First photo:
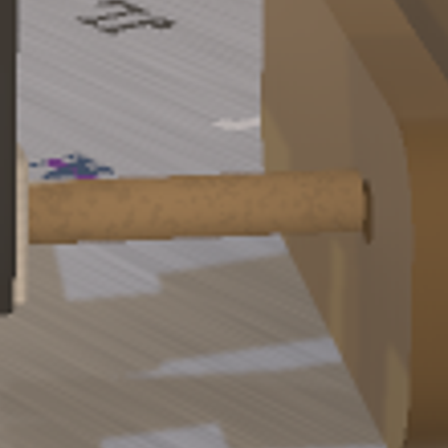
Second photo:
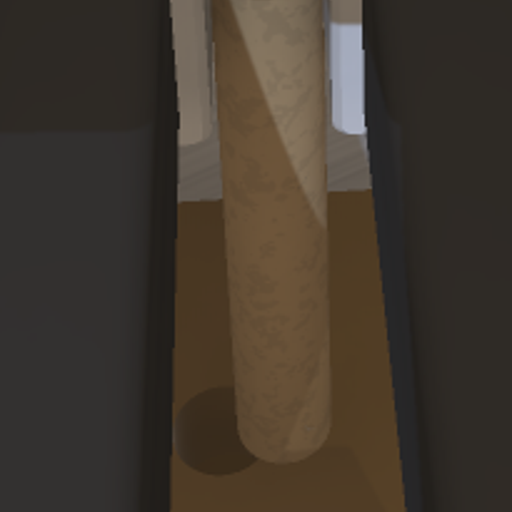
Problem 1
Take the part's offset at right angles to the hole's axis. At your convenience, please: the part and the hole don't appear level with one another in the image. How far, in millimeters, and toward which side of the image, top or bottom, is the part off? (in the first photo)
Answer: Toward the top, 1.3 mm
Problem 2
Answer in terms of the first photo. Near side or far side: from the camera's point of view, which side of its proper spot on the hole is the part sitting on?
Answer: Far side
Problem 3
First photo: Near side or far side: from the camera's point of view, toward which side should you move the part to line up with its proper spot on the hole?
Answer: Near side
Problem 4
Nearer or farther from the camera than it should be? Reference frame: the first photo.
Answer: farther
